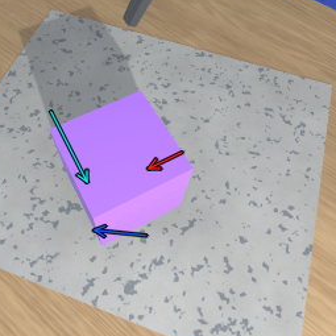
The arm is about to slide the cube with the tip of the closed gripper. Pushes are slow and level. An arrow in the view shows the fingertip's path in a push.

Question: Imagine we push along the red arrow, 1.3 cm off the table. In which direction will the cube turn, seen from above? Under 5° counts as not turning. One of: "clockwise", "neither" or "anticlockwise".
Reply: neither
